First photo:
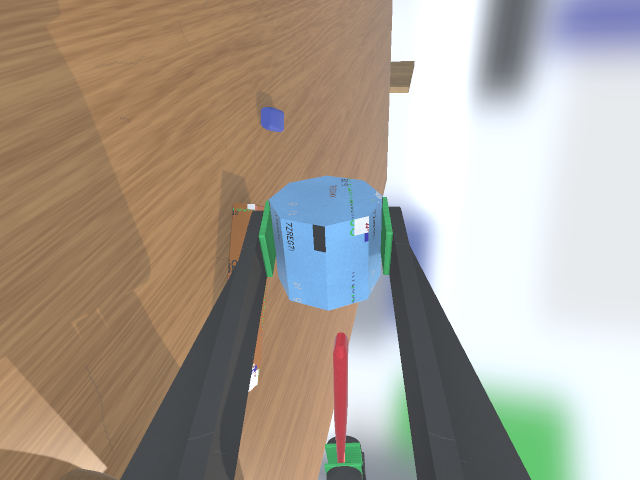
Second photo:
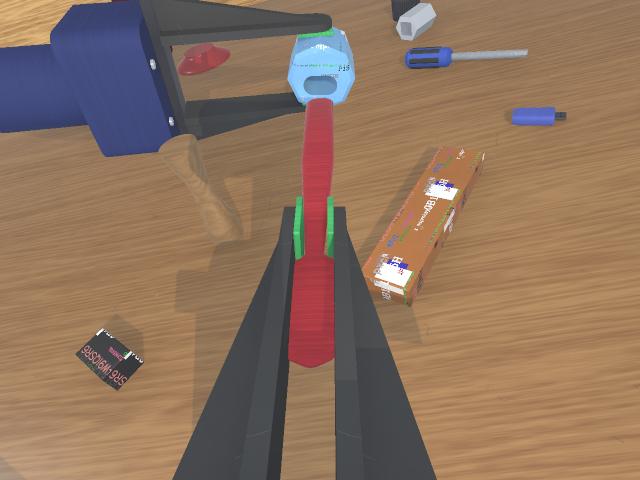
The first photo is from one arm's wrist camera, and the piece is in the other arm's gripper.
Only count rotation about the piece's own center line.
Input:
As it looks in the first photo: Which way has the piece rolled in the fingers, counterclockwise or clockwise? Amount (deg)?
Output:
clockwise, 4.5°
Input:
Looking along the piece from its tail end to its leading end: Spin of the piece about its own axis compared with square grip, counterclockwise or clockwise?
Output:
counterclockwise
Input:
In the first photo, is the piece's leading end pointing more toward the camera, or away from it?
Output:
toward
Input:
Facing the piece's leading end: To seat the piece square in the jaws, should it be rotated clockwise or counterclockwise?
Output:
counterclockwise
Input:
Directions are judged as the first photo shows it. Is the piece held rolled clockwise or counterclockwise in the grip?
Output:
clockwise
